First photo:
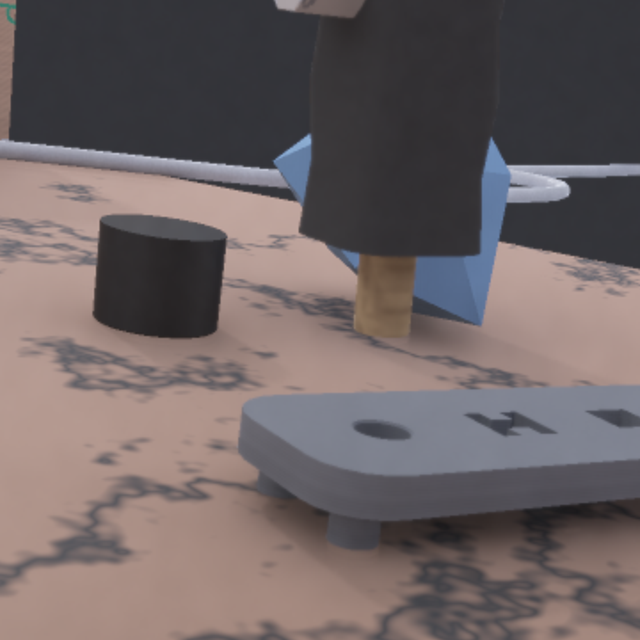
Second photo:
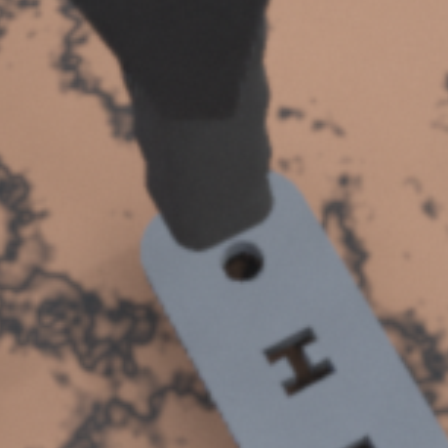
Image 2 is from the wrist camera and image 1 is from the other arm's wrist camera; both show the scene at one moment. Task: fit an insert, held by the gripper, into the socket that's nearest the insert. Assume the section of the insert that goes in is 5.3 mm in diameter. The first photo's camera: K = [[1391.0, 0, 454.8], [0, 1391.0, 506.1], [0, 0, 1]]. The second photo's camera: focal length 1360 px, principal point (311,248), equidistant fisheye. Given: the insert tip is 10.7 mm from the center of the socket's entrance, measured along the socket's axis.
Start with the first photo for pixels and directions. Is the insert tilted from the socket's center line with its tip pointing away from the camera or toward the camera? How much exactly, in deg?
0°
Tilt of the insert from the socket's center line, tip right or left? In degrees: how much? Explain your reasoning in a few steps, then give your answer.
Tip at (381,331)
20 mm back along its center line: (401,113)
If it were straight, that would be at (413,114)
The difference has a component of 11.4 px left
At about 11.18 px/mm, that's 11.4 / 11.18 = 1.0 mm
Its upper end leans asin(1.0 / 20) = 3° that way, so its tip points right
So: 3° right
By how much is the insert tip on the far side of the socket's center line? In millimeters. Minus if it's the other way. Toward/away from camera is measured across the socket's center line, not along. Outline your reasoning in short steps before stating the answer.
The first photo: tip at (381,331), socket at (383,429)
The second photo: tip at (212,218), socket at (242,261)
Let g be the gap along the axis, d the offset away from the first photo's camera, and s the offset to the right in the first photo
s ≈ -1.6 mm
In the first photo it looks 9.2 mm out along the axis: 0.96 g + 0.28 d = 9.2
In the second photo it looks -3.4 mm across the axis (right is positive): 0.98 d - 0.22 s = -3.4
Solving: g = 10.7 mm, d = -3.8 mm
So: -3.8
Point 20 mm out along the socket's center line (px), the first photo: (413,229)
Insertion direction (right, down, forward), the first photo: [-0.16, 0.93, 0.33]
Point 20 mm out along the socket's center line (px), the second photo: (236,206)
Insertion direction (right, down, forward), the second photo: [-0.01, 0.35, 0.94]
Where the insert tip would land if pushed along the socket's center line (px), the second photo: (216,247)
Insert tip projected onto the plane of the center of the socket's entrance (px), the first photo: (365,438)
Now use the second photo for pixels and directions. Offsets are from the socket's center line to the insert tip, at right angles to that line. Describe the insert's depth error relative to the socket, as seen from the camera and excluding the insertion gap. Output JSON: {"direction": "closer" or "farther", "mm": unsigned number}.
{"direction": "farther", "mm": 2.5}
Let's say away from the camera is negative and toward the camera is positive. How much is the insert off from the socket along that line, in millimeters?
-2.5 mm
